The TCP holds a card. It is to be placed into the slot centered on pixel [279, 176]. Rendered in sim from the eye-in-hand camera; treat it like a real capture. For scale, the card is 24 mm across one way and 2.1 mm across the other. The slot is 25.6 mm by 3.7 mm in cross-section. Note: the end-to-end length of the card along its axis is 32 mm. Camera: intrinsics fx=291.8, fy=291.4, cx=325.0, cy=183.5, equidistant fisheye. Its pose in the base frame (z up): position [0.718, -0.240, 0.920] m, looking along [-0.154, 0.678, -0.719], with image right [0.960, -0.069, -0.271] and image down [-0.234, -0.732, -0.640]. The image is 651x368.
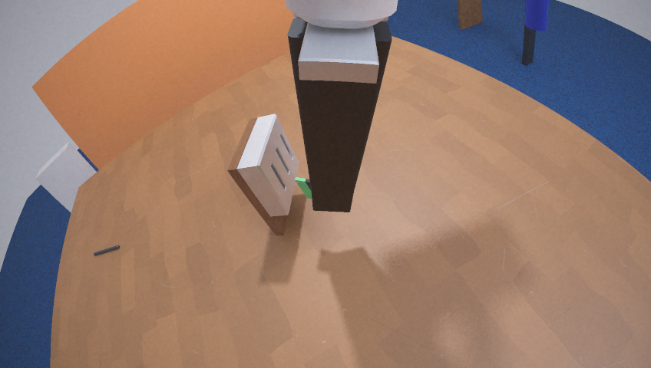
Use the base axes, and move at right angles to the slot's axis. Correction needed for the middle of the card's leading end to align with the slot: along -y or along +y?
+y
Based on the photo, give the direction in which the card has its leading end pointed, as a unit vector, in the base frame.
[-0.88, 0.47, 0.01]
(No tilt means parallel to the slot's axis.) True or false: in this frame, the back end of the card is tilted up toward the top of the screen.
False
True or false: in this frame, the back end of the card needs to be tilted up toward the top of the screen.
True
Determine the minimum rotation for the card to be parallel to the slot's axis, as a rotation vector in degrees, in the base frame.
[0, -1, 19]
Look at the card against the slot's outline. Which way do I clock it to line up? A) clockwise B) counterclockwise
A
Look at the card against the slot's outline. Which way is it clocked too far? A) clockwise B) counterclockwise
B
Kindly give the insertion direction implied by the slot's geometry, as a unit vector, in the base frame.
[-0.99, 0.17, 0.00]
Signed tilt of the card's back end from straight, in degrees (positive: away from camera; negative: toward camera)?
-12.6°
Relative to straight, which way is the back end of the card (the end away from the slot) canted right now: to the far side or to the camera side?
Camera side
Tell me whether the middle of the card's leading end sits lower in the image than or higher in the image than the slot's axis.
lower
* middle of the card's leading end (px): [301, 188]
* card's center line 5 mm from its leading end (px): [308, 189]
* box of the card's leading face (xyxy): [294, 177, 308, 198]
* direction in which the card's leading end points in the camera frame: [-0.88, -0.15, 0.45]
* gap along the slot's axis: 18 mm
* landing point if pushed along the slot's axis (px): [277, 190]
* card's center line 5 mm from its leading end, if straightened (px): [308, 187]
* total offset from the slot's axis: 11 mm
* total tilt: 18.7°
